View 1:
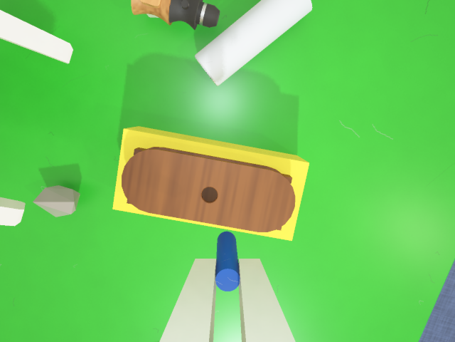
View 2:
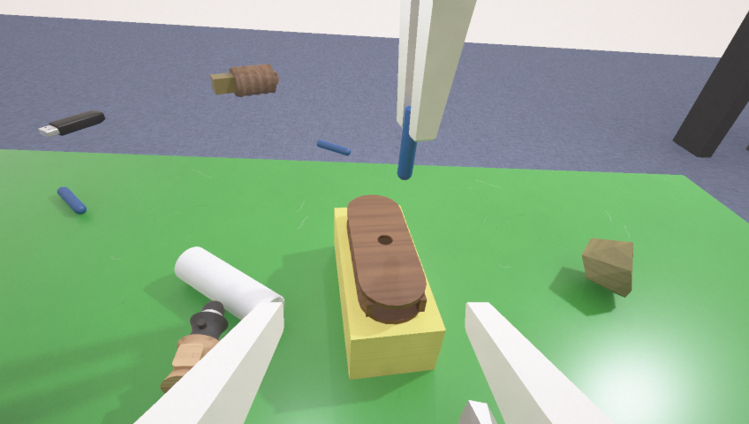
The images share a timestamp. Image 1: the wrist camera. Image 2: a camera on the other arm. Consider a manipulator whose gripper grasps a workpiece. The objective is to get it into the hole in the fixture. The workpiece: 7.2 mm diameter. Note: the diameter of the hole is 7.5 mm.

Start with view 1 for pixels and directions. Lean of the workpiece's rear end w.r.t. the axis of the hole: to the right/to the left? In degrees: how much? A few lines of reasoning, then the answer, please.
Leading end at [226, 237]
30 mm back along its center line: [227, 273]
If it were straight, that would be at [226, 271]
The difference has a component of 1.0 px to the right
At about 3.26 px/mm, that's 1.0 / 3.26 = 0.3 mm
Its rear end leans asin(0.3 / 30) = 1° that way, so its leading end points to the left
=> 1° right

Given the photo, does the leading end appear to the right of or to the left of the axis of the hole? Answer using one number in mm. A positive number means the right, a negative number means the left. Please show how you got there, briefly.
Leading end at [226, 237], hole at [209, 194]
Gap along the axis ≈ 29.2 mm
Pushed straight in, it lands at [226, 216]
Its miss has a component of 16.9 px to the right
Scale that way ≈ 2.14 px/mm
Offset = 16.9 / 2.14 = 7.9 mm
=> 7.9

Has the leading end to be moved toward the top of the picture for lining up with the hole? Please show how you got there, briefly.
Leading end at [226, 237], hole at [209, 194]
Gap along the axis ≈ 29.2 mm
Pushed straight in, it lands at [226, 216]
Its miss has a component of 21.2 px toward the bottom of the picture
Scale that way ≈ 2.08 px/mm
Offset = 21.2 / 2.08 = 10.2 mm
=> Yes
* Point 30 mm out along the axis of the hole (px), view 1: [205, 212]
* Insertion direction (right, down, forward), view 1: [0.00, -0.16, 0.99]
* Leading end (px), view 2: [403, 179]
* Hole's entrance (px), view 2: [385, 239]
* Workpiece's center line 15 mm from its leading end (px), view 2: [407, 150]
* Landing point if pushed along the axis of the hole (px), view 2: [397, 226]
